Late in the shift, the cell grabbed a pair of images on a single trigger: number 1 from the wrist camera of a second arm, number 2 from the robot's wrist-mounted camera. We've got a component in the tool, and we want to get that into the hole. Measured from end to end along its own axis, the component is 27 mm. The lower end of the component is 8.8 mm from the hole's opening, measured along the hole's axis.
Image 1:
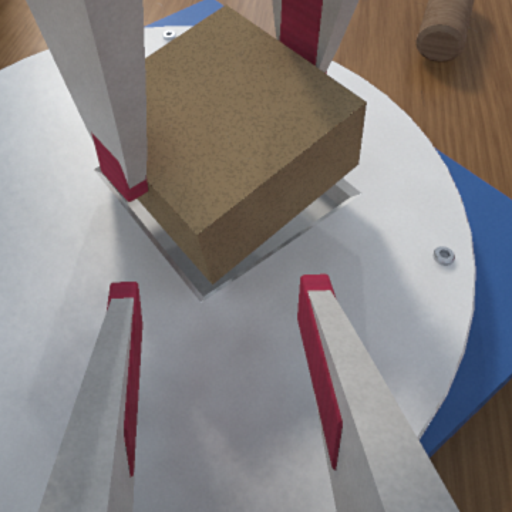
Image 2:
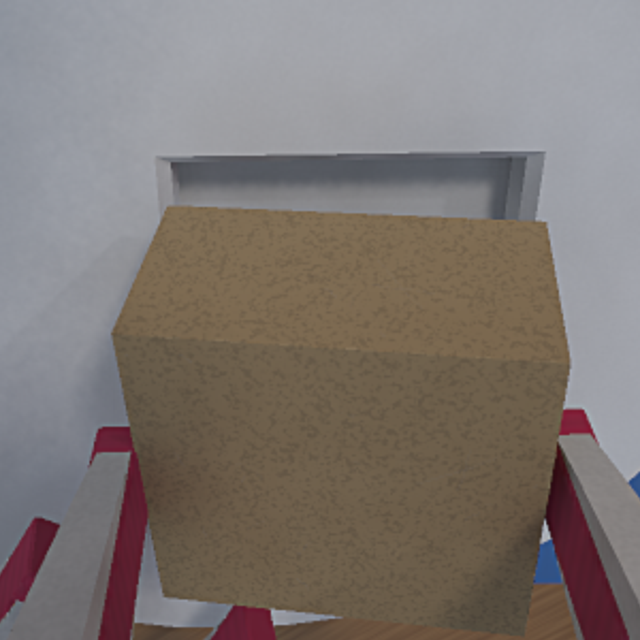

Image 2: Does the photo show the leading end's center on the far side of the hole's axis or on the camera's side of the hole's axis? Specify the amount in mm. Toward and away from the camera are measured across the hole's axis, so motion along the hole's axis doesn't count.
far side, 1.2 mm

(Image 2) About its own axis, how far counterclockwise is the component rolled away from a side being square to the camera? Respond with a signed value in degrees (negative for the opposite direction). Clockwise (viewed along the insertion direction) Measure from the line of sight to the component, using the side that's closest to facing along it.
5.0

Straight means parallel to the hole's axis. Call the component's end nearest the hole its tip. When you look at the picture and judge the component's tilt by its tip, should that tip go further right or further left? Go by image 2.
The tip should go further left.

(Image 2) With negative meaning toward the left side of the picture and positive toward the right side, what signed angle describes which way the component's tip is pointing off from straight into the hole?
+9.2°

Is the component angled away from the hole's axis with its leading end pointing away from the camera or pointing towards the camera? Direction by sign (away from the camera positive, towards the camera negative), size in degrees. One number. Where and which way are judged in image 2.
-2.5

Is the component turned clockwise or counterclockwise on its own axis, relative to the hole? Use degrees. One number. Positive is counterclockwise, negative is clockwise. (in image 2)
1.9

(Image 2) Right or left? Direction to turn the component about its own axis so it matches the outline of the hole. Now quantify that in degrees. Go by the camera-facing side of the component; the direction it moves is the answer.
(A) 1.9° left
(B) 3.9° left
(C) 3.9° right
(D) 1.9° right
D

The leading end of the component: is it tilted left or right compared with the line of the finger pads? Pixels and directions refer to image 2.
right
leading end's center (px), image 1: (225, 162)
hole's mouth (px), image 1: (222, 180)
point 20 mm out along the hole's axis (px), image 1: (220, 133)
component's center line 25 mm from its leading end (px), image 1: (214, 106)
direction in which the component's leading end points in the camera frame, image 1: [0.17, 0.61, 0.78]
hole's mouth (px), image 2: (345, 310)
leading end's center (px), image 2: (352, 352)
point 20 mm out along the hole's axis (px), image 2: (355, 398)
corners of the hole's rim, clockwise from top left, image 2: (169, 168), (530, 163), (493, 429), (191, 434)
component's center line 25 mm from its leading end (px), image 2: (337, 487)
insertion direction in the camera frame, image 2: [-0.01, -0.49, 0.87]
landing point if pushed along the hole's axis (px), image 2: (348, 316)
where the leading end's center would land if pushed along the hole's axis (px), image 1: (225, 182)

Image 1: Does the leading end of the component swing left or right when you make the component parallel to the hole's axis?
left

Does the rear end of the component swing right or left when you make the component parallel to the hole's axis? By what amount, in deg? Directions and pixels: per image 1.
right, 5.1°
